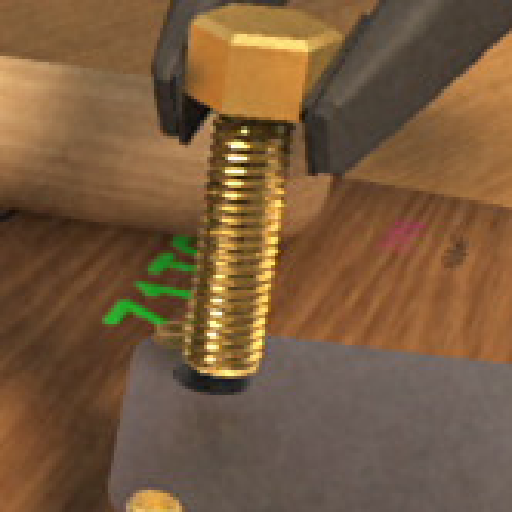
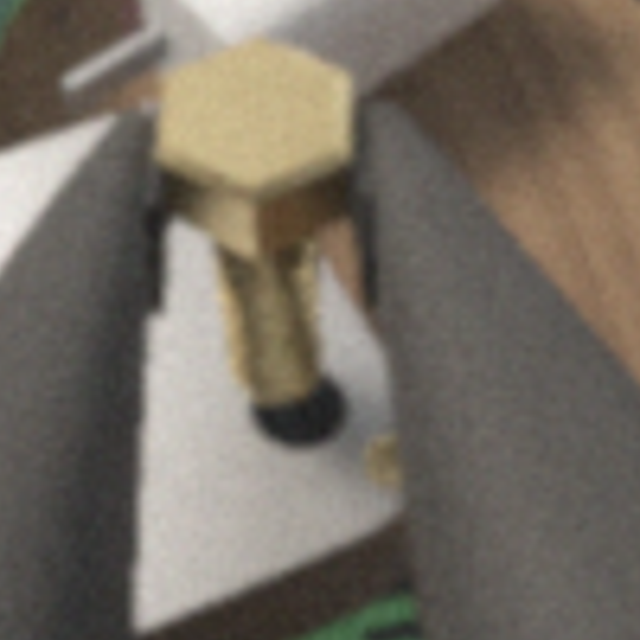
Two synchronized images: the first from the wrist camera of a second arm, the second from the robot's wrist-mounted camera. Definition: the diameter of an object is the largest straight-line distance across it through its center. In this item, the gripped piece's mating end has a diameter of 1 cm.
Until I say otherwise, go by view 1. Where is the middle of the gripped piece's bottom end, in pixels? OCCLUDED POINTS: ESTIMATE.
[220, 361]
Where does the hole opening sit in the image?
[212, 377]
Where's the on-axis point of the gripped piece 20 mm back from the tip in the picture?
[241, 214]
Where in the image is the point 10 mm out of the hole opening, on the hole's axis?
[221, 306]
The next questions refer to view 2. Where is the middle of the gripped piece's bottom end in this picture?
[275, 362]
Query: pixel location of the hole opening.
[298, 406]
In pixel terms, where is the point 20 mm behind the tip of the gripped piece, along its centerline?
[266, 263]
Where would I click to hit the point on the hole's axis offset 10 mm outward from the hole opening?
[297, 363]
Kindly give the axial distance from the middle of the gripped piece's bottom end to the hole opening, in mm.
4.2
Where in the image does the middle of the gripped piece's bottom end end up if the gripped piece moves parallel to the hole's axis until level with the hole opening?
[276, 380]
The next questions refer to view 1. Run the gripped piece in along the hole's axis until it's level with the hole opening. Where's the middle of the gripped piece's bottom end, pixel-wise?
[216, 390]
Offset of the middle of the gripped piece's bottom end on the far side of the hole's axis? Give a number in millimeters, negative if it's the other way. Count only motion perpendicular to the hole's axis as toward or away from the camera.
-3.9
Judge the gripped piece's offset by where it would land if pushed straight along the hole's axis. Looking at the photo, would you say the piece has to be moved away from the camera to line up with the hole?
Yes
